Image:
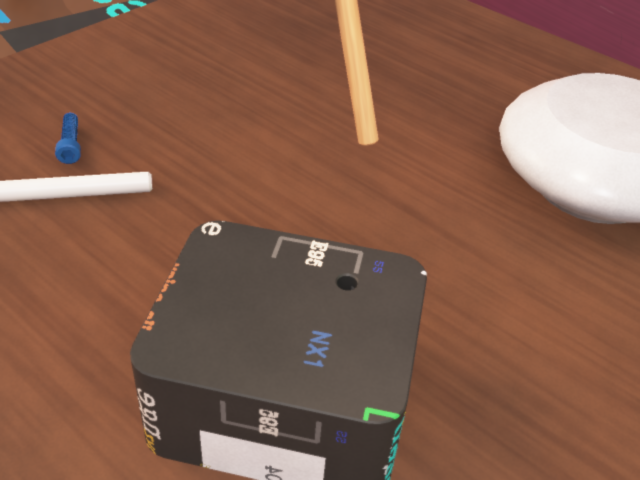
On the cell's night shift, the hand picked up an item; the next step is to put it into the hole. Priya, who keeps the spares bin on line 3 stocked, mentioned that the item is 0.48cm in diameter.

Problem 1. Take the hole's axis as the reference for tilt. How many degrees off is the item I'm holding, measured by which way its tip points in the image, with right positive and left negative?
15°
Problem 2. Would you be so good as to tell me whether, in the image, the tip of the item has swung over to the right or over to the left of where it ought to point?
It has swung 15° over to the right.
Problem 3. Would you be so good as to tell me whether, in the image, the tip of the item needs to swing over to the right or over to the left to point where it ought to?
It needs to swing 15° over to the left.
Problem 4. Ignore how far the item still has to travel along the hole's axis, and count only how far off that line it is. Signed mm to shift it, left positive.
1.3 mm
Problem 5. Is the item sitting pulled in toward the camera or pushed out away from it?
Pushed out away from the camera, 4.7 mm.
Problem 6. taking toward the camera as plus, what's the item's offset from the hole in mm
-4.7 mm
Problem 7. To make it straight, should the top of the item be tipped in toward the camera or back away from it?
It should be tipped 16 degrees in toward the camera.
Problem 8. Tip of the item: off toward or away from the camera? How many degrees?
Toward, 16°
